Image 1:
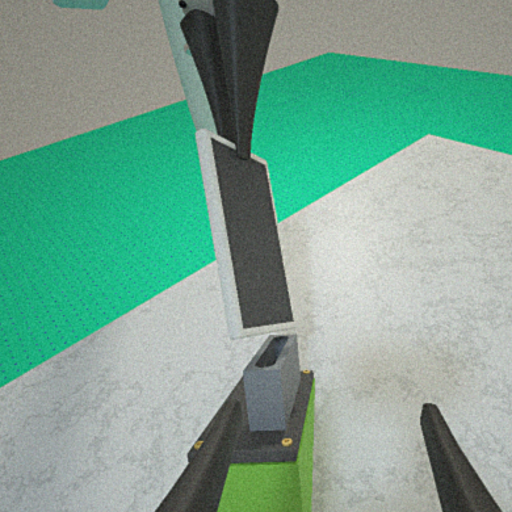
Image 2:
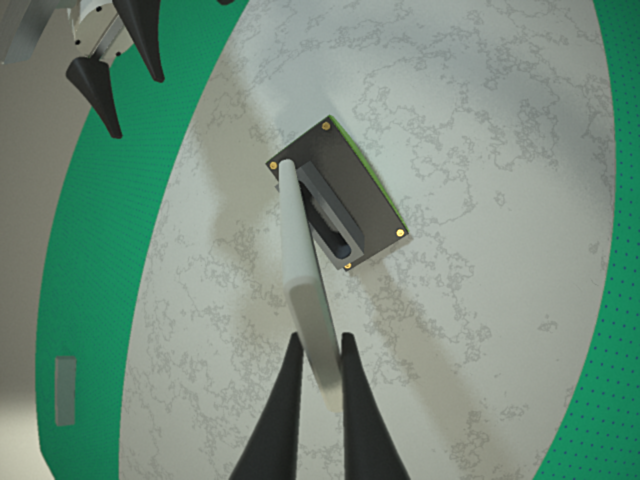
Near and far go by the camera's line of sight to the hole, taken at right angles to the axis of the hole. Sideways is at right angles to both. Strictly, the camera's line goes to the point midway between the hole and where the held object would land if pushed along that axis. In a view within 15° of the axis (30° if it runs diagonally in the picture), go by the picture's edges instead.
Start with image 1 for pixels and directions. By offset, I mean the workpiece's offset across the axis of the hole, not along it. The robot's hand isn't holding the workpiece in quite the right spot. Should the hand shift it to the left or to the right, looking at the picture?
It should shift it to the right.

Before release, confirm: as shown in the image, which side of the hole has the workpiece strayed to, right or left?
Left

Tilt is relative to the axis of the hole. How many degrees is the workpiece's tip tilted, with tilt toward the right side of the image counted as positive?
4°

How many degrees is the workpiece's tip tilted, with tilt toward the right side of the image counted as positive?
4°

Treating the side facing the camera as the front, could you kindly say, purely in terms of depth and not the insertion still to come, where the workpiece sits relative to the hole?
In front of it

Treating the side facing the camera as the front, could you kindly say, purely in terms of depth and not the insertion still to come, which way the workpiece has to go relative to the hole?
Toward the back

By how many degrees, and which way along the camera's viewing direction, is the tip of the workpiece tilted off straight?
16° toward the camera

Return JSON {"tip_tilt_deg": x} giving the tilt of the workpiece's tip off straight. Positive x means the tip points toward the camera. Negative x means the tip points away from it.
{"tip_tilt_deg": 16}
